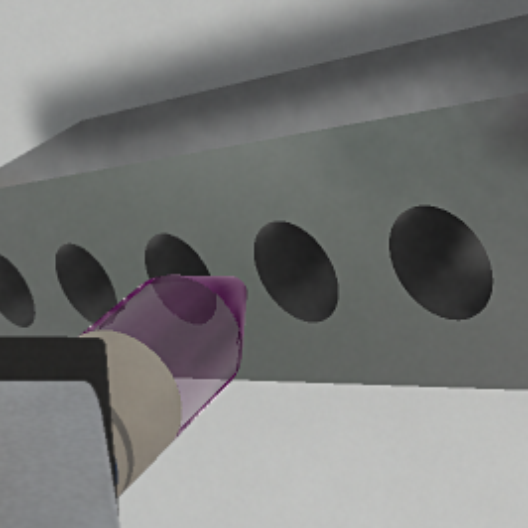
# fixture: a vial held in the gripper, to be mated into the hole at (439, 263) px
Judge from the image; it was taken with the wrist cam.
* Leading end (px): x=232, y=290
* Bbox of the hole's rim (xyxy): [389, 205, 492, 319]
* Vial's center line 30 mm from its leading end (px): x=135, y=379
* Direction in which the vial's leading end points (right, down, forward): [0.53, -0.51, 0.68]
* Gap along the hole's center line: 30.7 mm
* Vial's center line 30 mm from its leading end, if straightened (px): x=82, y=391
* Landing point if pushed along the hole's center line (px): x=370, y=198

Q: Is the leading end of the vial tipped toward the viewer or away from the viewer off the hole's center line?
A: Away

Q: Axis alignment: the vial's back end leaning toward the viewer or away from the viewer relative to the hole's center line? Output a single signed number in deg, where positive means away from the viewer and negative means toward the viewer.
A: -21

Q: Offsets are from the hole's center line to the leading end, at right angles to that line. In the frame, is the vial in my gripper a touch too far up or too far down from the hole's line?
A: up

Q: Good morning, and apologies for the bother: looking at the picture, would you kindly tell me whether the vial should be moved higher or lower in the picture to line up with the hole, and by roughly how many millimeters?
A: Lower, by 14.4 mm

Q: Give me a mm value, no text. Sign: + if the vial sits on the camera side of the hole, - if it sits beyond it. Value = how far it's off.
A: -4.3
